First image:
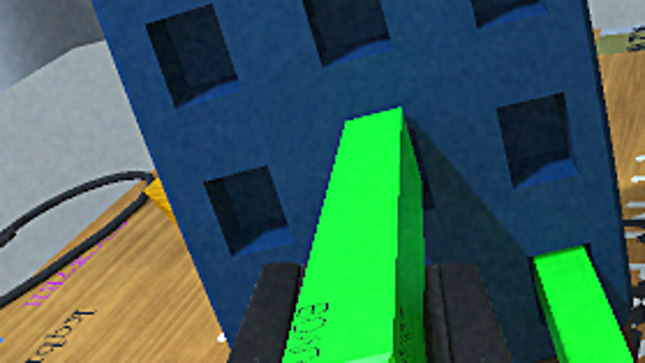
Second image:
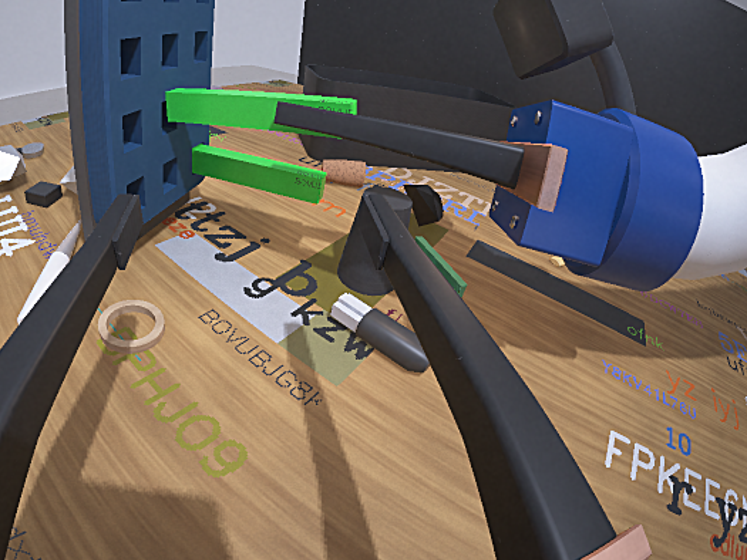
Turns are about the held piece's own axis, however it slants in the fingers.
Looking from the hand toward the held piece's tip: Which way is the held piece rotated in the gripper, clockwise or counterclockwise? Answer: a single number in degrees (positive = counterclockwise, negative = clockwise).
16
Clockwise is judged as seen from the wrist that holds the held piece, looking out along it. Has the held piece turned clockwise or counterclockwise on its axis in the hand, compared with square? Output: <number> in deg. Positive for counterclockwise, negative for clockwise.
16
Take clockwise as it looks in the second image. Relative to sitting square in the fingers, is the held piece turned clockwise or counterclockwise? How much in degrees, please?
counterclockwise, 16 degrees
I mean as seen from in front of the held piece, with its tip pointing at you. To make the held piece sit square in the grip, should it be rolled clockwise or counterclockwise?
counterclockwise
